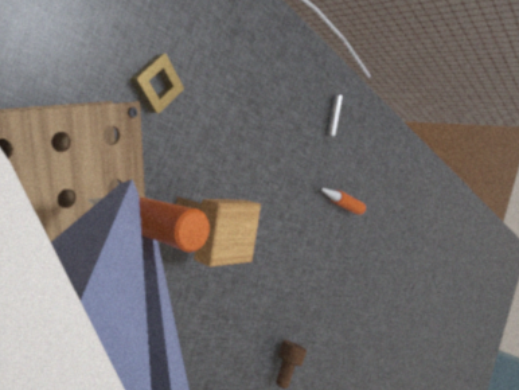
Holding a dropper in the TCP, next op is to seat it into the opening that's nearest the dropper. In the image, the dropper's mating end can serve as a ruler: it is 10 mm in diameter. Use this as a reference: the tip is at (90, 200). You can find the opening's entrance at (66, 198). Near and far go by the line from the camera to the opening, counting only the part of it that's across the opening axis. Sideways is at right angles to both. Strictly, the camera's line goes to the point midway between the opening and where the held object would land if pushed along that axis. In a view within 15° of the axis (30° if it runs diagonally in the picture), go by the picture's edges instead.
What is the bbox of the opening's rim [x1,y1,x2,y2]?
[57, 188, 76, 208]
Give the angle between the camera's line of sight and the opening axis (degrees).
28
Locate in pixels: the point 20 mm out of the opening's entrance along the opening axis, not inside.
(85, 206)
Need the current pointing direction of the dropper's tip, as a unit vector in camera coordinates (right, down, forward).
[-0.54, -0.08, 0.84]
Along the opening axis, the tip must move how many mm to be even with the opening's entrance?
16.3 mm
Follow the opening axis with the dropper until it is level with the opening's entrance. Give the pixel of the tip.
(75, 194)
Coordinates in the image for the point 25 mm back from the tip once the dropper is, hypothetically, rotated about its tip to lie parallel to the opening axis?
(117, 211)
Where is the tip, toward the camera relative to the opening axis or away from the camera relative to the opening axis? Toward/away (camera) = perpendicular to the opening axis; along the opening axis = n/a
Away
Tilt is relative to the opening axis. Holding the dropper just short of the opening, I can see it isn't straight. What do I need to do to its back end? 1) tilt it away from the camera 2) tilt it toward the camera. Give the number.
1
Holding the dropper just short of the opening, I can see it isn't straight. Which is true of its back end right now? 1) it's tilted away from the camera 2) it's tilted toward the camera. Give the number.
2
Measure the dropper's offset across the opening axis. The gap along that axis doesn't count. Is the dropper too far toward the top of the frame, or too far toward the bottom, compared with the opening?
Too far toward the top
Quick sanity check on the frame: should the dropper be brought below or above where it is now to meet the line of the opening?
Below
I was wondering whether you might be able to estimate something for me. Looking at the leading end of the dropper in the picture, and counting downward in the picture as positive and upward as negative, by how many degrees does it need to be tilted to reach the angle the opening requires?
-2°
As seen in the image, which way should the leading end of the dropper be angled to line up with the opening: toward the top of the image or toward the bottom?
top
